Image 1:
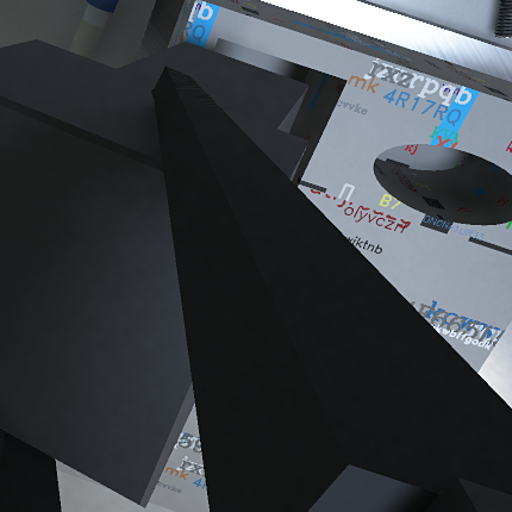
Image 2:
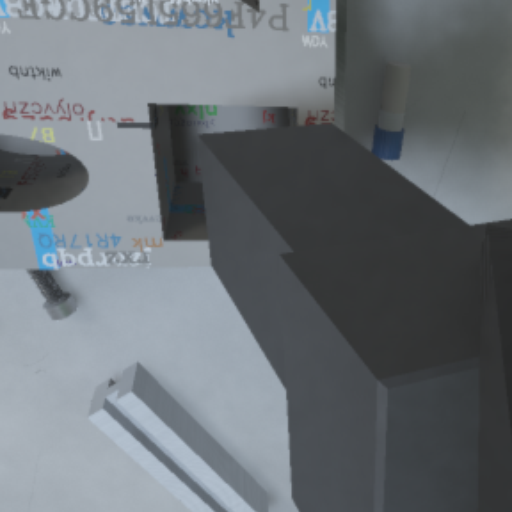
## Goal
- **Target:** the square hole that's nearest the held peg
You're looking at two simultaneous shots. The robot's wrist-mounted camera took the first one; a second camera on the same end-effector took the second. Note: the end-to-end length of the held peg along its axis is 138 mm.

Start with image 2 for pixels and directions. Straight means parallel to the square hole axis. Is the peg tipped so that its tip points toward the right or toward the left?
Its tip points toward the left.
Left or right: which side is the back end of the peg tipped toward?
Right
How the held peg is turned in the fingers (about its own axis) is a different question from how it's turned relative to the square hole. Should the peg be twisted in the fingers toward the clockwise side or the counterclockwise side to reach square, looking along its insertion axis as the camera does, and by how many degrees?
the clockwise side, 9 degrees
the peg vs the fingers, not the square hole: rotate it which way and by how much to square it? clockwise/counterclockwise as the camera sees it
clockwise, 9°
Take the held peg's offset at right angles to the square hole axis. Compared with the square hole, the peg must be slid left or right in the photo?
Left
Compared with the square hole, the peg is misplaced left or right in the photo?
Right
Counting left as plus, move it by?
12 mm
